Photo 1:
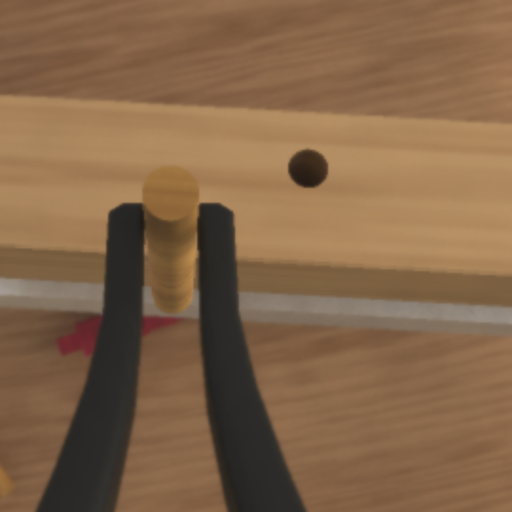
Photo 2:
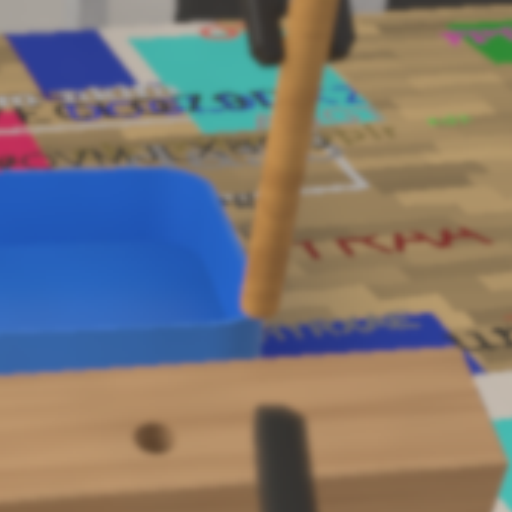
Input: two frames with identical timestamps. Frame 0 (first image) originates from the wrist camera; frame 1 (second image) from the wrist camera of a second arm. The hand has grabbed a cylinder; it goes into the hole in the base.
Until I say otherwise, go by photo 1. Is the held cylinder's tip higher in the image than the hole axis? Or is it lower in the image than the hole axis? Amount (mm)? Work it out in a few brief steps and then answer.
Tip at (172, 293), hole at (308, 168)
Gap along the axis ≈ 4.6 mm
Pushed straight in, it lands at (172, 299)
Its miss has a component of 131.0 px down in the image
Scale that way ≈ 6.22 px/mm
Offset = 131.0 / 6.22 = 21.1 mm
Answer: lower, 21.1 mm
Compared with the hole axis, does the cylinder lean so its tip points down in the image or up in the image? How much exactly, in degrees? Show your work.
Tip at (172, 293)
50 mm back along its center line: (170, 213)
If it were straight, that would be at (170, 213)
The difference has a component of 0.0 px up in the image
At about 8.44 px/mm, that's 0.0 / 8.44 = 0.0 mm
Its tail end leans asin(0.0 / 50) = 0° that way
Answer: 0°
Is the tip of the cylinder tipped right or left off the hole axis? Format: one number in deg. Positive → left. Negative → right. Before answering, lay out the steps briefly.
Tip at (172, 293)
50 mm back along its center line: (170, 213)
If it were straight, that would be at (170, 213)
The difference has a component of 0.0 px left
At about 8.69 px/mm, that's 0.0 / 8.69 = 0.0 mm
Its tail end leans asin(0.0 / 50) = 0° that way
Answer: 0
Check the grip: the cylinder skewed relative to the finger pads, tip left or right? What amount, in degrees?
0°
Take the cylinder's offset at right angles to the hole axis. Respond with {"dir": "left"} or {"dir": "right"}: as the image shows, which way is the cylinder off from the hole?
{"dir": "left"}
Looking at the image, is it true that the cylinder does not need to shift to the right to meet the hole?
No
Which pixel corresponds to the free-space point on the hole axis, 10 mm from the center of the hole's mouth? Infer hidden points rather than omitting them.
(314, 150)
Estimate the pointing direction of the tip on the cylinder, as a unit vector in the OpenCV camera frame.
[-0.01, 0.27, 0.96]
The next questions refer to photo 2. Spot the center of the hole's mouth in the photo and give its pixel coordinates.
(154, 438)
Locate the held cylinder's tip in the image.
(259, 305)
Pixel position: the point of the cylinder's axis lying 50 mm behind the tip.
(307, 39)
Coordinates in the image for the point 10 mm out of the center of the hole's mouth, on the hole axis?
(161, 391)
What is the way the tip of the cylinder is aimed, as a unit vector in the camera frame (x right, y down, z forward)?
[-0.08, 0.71, 0.70]
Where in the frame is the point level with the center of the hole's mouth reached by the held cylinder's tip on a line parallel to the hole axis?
(255, 326)
